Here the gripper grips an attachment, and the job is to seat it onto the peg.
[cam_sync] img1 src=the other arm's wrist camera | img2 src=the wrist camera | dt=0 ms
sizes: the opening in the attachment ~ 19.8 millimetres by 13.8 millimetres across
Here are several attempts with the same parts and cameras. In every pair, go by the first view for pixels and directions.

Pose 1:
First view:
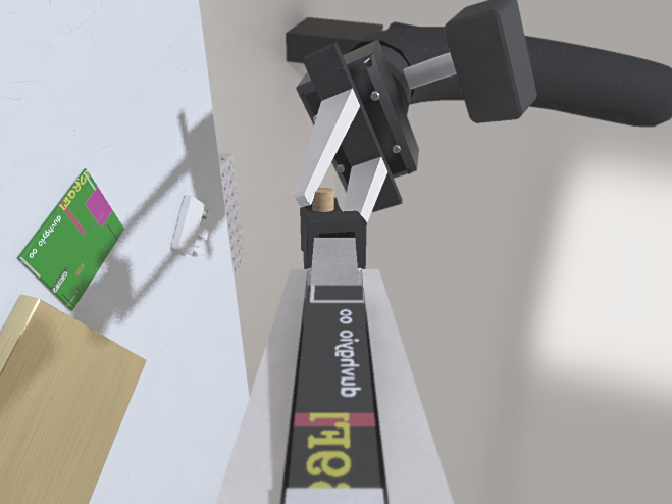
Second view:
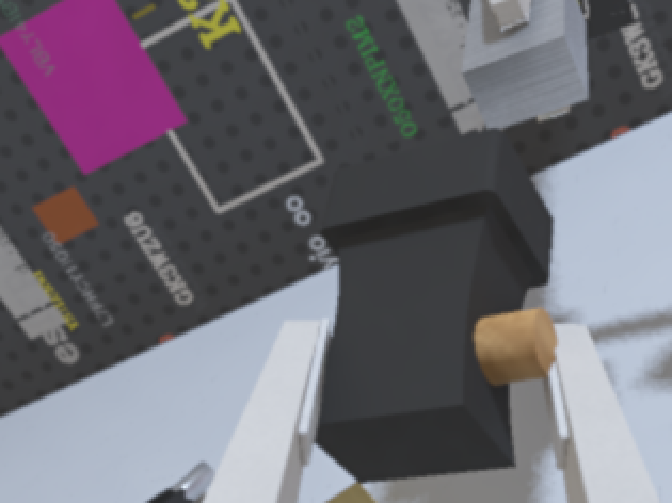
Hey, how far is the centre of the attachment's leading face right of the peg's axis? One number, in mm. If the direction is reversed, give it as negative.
0.9
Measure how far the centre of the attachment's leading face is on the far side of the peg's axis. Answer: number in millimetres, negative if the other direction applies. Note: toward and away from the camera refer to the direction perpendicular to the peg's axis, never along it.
12.4
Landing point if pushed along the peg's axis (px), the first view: (337, 296)
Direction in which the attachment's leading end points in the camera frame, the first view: [0.19, 0.38, -0.91]
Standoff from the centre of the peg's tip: 28.2 mm

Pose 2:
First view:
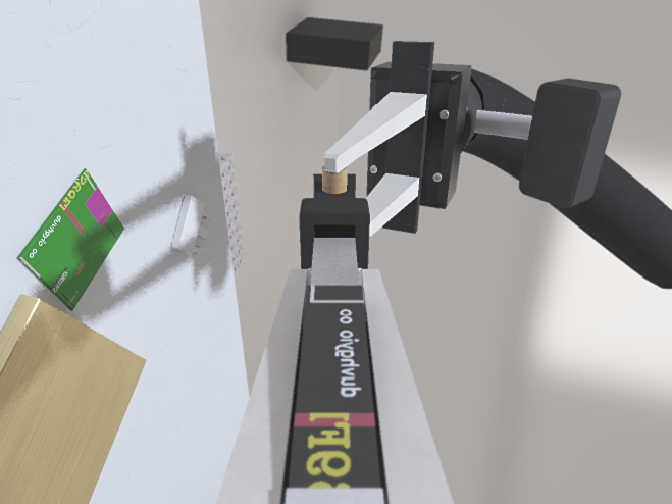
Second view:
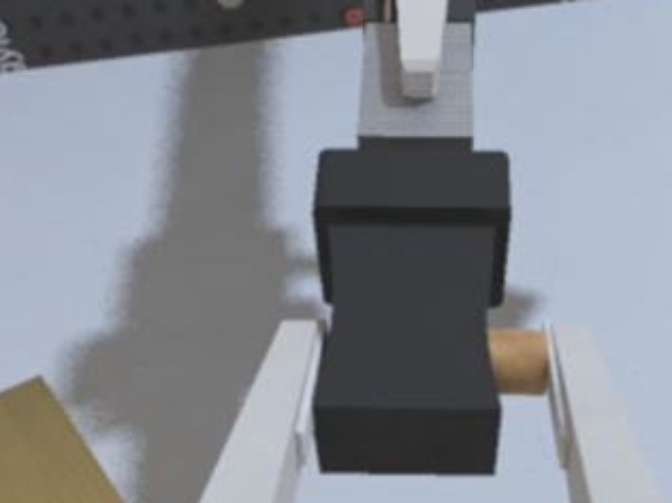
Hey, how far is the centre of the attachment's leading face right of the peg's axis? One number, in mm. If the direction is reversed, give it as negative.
0.0
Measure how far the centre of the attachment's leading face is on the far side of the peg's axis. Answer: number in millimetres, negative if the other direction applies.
0.0
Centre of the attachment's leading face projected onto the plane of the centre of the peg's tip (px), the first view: (334, 263)
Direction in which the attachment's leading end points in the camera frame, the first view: [0.00, 0.50, -0.87]
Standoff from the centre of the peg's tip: 8.4 mm

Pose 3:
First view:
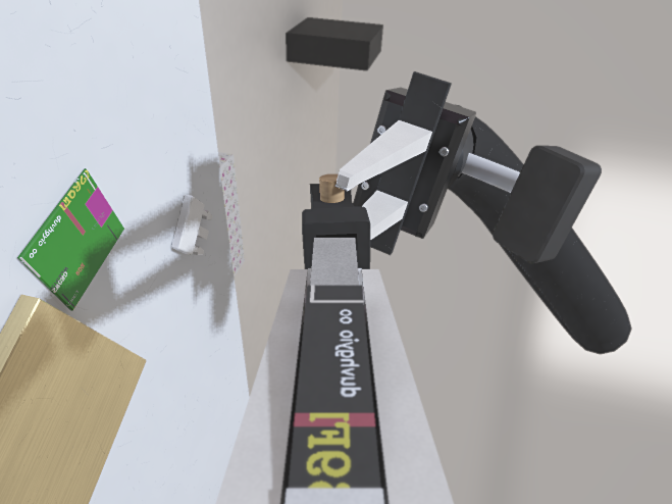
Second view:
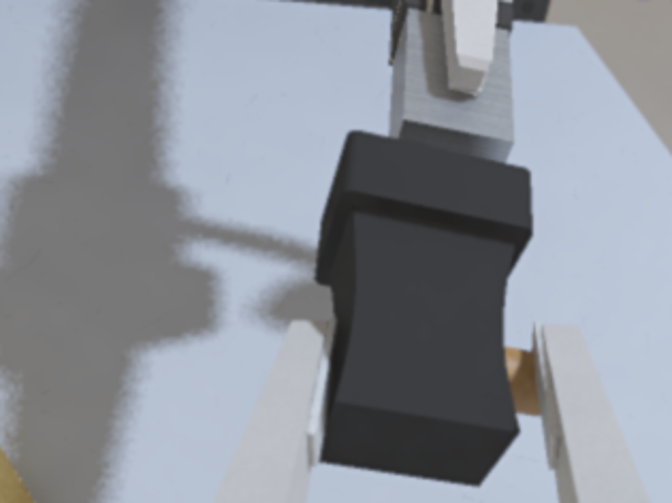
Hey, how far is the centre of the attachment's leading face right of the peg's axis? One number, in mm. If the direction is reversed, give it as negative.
0.9
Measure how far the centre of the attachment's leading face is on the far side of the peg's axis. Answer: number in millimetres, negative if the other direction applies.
4.6
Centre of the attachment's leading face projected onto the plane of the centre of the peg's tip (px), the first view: (337, 276)
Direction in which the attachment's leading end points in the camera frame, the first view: [0.05, 0.50, -0.87]
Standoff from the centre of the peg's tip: 11.0 mm
